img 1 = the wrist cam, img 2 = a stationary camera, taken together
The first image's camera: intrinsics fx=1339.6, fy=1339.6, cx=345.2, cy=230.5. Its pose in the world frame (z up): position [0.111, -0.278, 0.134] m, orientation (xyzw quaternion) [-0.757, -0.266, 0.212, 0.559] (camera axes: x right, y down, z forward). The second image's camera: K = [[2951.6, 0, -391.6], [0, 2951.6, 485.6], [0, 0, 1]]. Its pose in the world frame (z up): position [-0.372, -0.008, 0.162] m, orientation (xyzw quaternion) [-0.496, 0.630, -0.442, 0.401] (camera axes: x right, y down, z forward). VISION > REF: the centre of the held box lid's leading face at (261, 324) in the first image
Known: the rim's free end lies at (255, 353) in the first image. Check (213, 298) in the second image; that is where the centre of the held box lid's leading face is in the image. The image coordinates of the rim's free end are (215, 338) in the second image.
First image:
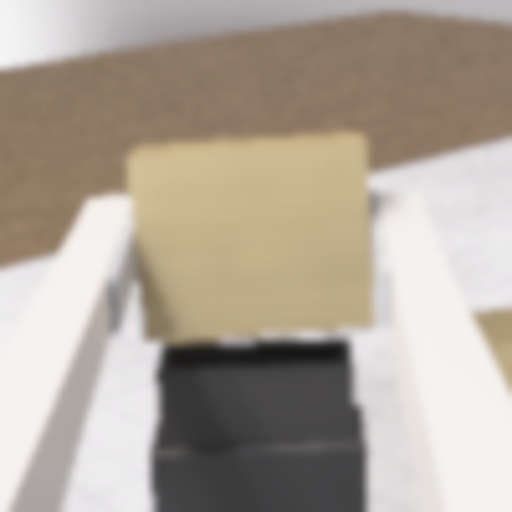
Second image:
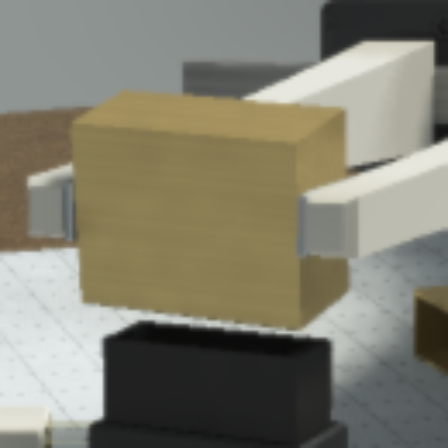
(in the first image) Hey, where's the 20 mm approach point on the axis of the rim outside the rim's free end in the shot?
(249, 217)
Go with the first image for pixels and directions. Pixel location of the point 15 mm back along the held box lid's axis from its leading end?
(253, 218)
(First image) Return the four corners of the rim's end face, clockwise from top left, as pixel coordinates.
(161, 342), (351, 335), (354, 364), (153, 371)
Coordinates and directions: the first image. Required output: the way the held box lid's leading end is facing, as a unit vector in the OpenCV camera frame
[0.06, 0.98, 0.17]
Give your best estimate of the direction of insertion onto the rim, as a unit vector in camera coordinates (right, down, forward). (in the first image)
[0.02, 0.96, 0.29]
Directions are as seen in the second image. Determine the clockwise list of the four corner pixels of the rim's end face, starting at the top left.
(102, 338), (140, 320), (331, 338), (295, 358)
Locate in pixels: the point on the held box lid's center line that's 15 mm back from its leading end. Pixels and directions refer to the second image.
(209, 190)
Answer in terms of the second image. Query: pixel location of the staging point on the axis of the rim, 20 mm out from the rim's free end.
(214, 189)
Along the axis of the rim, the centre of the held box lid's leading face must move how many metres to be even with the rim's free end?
0.0049 m
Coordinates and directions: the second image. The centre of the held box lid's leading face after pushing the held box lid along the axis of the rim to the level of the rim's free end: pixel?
(214, 335)
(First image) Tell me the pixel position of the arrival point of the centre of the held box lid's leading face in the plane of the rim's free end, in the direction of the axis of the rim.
(262, 357)
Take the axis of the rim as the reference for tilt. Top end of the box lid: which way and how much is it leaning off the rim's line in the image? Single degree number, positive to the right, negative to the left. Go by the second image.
-2°
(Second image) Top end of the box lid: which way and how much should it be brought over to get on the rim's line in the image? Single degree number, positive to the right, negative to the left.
2°
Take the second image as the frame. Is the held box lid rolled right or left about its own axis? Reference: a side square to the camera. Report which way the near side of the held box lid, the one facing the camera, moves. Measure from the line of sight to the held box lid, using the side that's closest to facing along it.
Left
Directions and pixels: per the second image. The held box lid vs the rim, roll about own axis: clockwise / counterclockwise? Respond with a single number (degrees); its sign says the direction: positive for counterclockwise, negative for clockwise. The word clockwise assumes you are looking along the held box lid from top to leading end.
0
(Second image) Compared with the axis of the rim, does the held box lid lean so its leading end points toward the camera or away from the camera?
Away
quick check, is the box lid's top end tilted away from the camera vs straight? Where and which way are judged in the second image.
no
